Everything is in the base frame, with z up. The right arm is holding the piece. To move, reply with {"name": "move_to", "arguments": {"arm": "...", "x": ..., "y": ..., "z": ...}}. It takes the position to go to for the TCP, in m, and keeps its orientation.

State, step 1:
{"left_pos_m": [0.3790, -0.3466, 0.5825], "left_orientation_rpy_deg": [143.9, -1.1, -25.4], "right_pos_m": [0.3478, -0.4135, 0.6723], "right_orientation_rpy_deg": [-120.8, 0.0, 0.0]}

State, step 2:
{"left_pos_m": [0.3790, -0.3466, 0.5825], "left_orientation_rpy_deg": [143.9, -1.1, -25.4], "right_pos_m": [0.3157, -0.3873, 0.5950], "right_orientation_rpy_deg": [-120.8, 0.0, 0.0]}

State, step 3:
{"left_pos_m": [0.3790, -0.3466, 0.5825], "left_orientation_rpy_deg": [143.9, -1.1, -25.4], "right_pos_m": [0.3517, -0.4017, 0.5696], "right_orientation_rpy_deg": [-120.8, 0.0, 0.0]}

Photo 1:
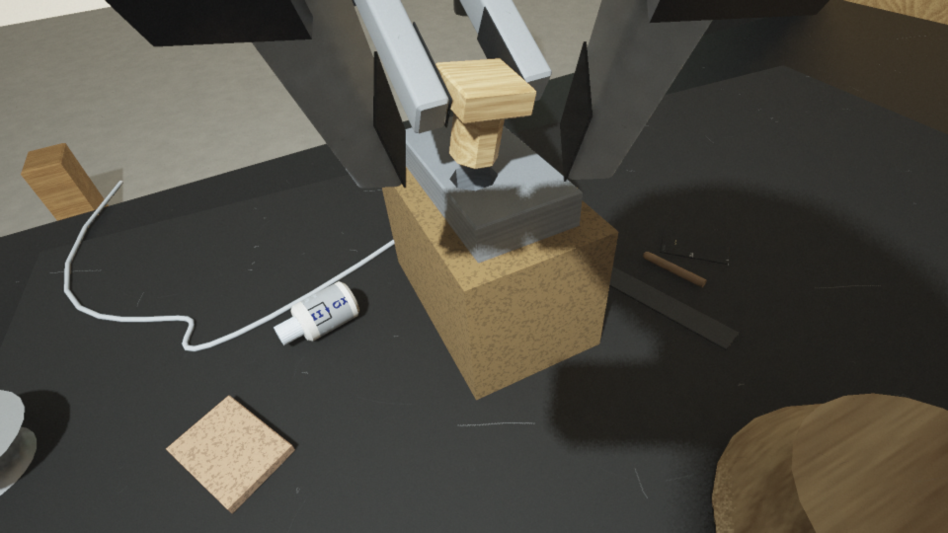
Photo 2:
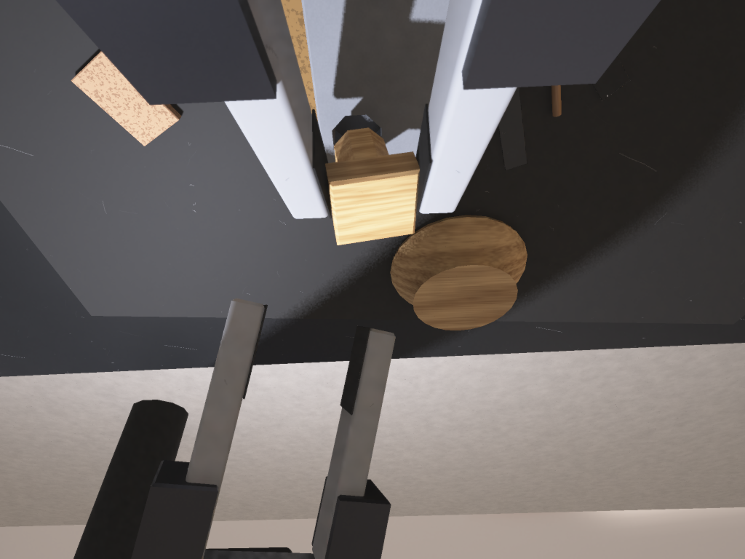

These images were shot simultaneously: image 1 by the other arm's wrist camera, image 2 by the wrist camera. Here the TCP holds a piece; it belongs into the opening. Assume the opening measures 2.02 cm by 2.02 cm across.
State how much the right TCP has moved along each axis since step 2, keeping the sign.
[0.0360, -0.0144, -0.0254]
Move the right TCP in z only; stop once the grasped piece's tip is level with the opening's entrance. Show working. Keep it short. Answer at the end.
Now at [0.3517, -0.4017, 0.5696]
Move by [0.0000, 0.0000, -0.0098]
x: 0.3517 + 0.0000 = 0.3517
y: -0.4017 + 0.0000 = -0.4017
z: 0.5696 - 0.0098 = 0.5598
Answer: {"name": "move_to", "arguments": {"arm": "right", "x": 0.3517, "y": -0.4017, "z": 0.5598}}
